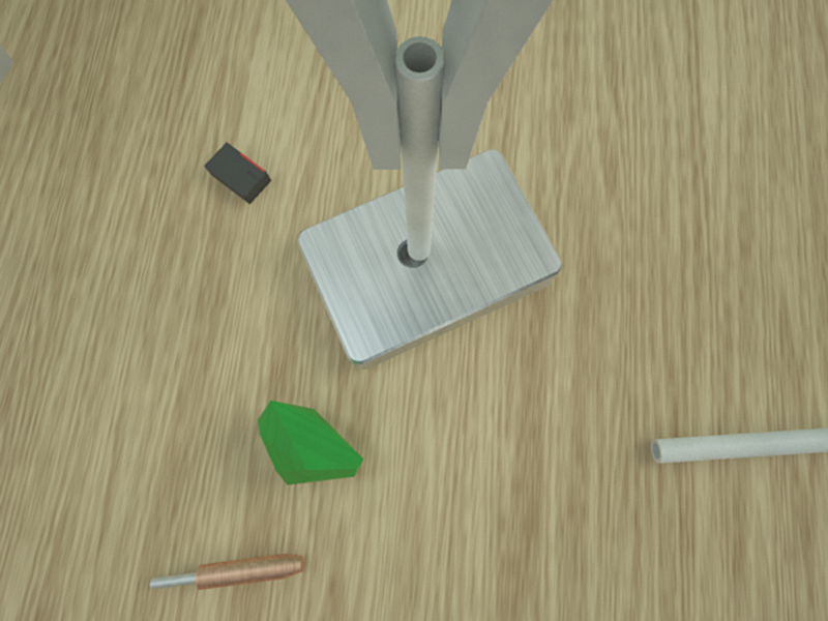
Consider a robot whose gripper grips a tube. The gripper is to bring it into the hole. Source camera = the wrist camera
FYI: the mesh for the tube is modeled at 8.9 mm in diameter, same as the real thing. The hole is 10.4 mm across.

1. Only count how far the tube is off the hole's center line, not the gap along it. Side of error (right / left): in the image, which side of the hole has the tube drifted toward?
Right

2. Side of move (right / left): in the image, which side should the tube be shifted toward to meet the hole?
Left

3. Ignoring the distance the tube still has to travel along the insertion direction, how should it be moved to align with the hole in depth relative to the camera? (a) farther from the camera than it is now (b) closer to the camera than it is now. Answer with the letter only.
b

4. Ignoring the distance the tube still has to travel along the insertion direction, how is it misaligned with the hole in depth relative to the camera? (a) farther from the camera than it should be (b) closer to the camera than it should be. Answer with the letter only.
a

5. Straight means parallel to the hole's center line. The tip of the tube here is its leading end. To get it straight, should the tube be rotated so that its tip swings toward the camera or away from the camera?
Toward the camera

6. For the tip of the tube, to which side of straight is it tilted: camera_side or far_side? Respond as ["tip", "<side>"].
["tip", "far_side"]
